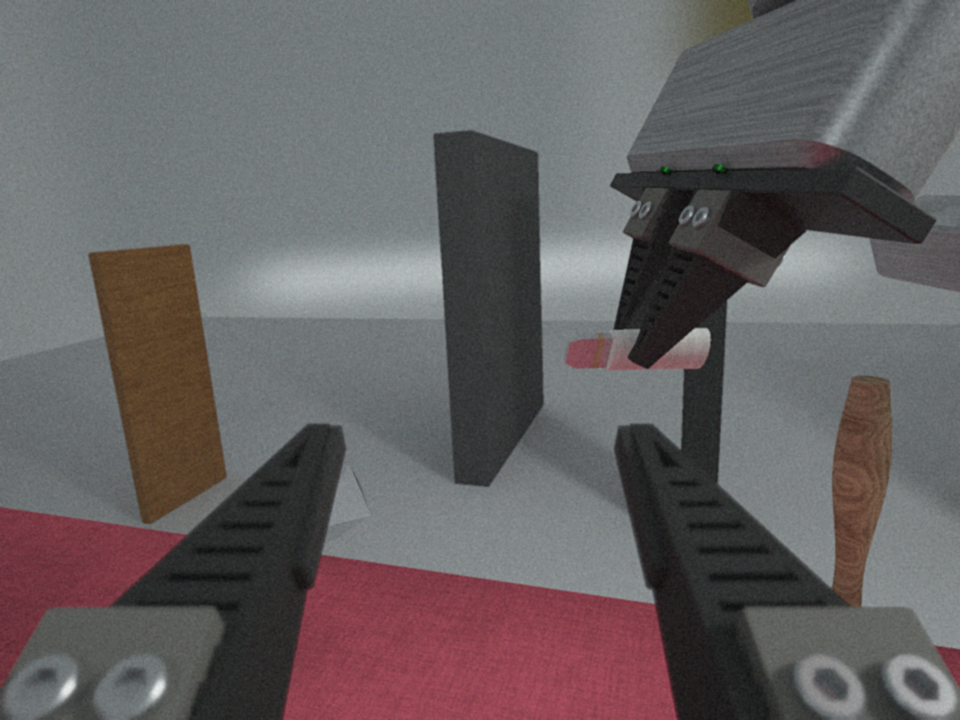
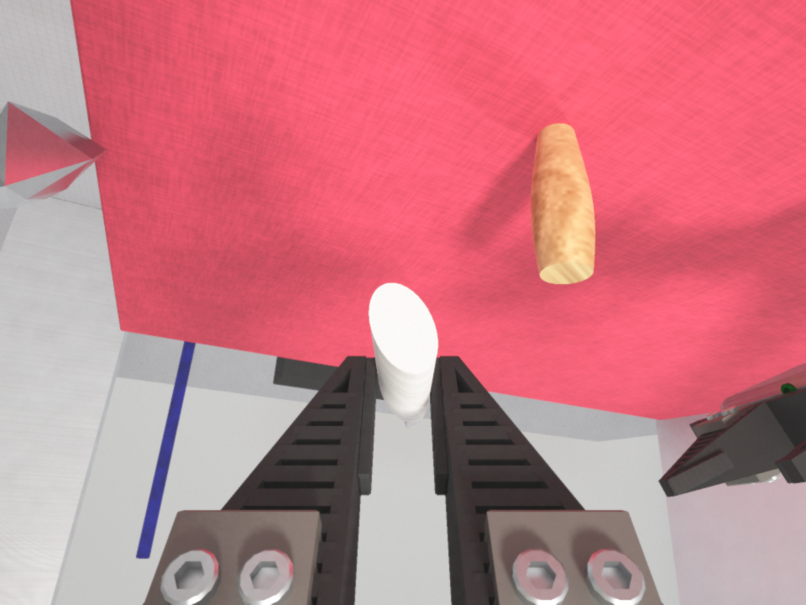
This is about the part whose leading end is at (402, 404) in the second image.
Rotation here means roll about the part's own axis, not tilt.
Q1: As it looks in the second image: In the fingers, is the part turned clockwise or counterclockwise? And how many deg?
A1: 22 degrees counterclockwise
